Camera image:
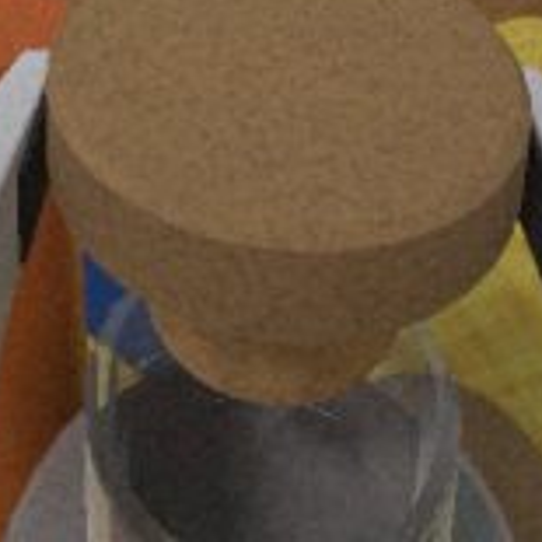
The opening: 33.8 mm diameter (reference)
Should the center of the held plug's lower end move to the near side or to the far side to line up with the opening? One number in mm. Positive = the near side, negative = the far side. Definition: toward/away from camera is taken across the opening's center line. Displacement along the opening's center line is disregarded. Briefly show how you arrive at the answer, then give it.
Bottom at (273, 275), opening at (271, 375)
Gap along the axis ≈ 7.9 mm
Pushed straight in, it lands at (270, 335)
Its miss has a component of 40.5 px to the far side
Scale that way ≈ 9.21 px/mm
Offset = 40.5 / 9.21 = 4.4 mm
So: 4.4
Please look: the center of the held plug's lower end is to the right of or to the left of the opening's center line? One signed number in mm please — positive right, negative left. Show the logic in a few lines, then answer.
Bottom at (273, 275), opening at (271, 375)
Gap along the axis ≈ 7.9 mm
Pushed straight in, it lands at (270, 335)
Its miss has a component of 2.1 px left
Scale that way ≈ 9.49 px/mm
Offset = 2.1 / 9.49 = 0.2 mm
So: -0.2
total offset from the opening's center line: 4.4 mm
